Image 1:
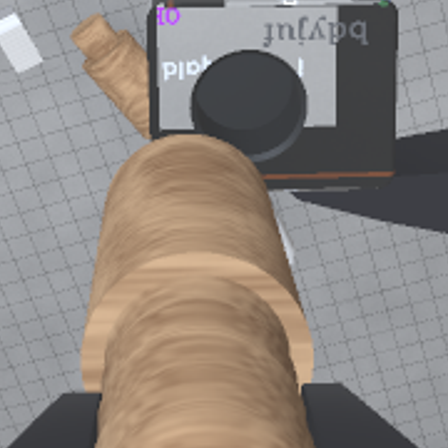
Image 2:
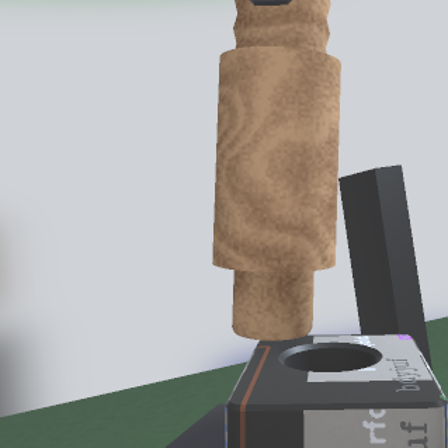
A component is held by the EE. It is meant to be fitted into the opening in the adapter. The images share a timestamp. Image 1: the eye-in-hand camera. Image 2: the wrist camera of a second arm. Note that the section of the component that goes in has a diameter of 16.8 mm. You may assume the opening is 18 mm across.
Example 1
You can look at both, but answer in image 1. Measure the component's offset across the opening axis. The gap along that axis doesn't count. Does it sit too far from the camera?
Yes.
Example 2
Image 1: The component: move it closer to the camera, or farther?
Closer
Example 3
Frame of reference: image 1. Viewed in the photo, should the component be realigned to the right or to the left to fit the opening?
Right
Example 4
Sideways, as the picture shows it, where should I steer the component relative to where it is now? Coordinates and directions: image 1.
Further right
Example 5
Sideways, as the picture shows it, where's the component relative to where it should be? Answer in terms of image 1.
Too far left
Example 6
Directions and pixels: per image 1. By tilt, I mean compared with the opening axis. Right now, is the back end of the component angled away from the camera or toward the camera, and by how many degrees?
Toward the camera, 2 degrees
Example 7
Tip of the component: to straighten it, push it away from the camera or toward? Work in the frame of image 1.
Toward
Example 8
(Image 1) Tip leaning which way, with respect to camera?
Away from the camera.
